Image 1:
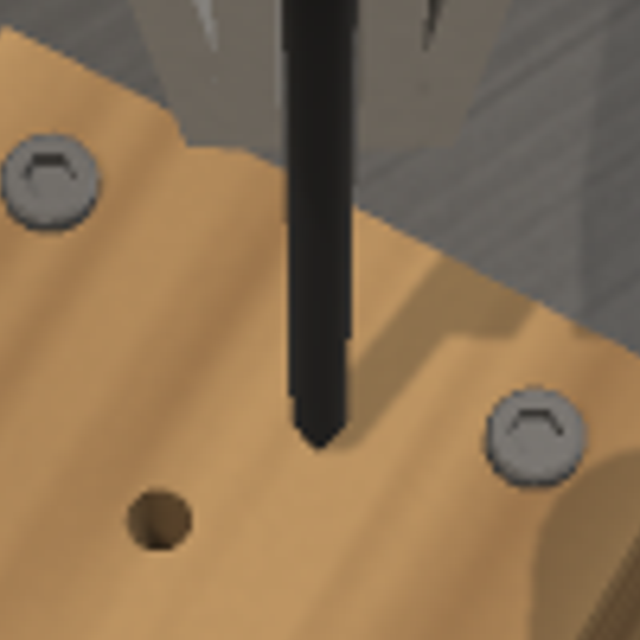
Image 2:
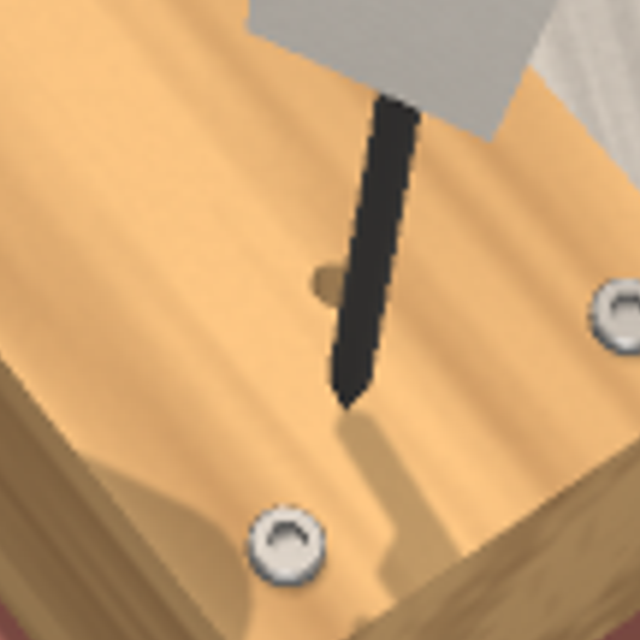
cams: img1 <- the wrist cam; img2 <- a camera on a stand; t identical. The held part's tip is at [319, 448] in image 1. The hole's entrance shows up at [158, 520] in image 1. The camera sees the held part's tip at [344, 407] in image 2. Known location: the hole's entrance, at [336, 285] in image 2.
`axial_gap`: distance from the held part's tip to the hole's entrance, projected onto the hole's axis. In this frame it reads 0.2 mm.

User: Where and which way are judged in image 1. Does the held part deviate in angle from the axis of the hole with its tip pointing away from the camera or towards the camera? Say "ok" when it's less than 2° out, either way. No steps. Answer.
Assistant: ok
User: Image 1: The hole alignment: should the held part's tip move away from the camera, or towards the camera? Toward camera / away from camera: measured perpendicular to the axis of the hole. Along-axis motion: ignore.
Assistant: towards
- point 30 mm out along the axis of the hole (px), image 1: [117, 162]
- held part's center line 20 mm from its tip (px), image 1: [319, 220]
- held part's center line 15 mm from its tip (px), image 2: [369, 265]
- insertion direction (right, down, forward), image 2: [-0.05, 0.66, 0.75]
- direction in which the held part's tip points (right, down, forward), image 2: [-0.04, 0.66, 0.75]
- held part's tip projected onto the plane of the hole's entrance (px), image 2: [344, 408]
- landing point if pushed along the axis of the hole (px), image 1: [319, 450]
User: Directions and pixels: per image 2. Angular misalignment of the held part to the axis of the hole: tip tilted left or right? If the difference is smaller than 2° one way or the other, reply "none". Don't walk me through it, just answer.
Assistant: none
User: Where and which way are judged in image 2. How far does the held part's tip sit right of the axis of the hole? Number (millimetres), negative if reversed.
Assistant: 1.6
